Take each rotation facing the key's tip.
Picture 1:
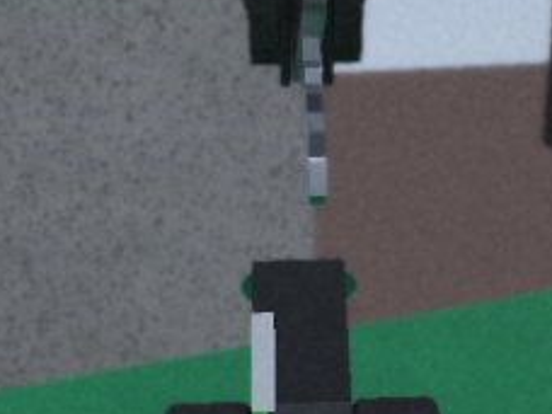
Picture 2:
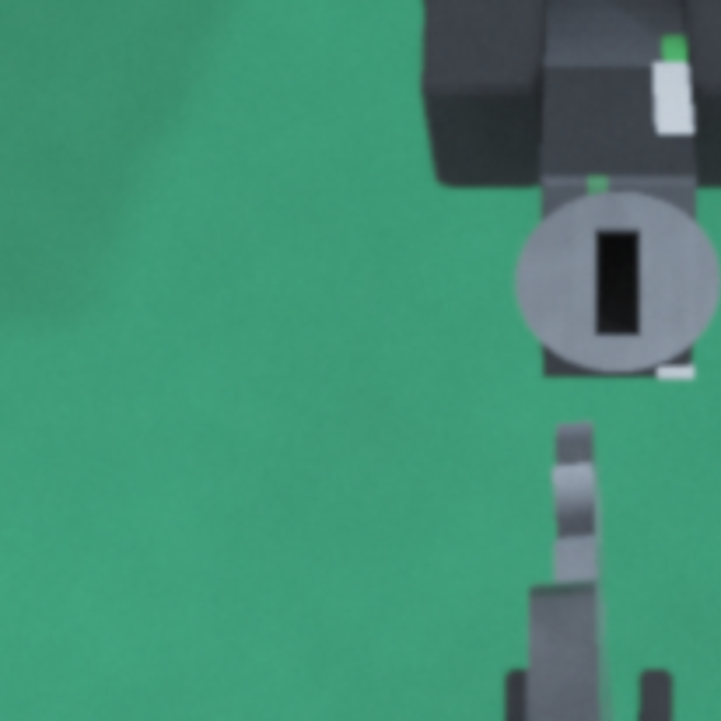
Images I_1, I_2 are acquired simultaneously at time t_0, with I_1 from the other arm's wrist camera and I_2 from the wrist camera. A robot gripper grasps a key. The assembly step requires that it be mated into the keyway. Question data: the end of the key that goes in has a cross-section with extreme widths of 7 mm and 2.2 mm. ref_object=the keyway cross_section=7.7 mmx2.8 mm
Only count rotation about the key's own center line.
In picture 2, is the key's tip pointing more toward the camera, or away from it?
away
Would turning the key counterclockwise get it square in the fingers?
yes
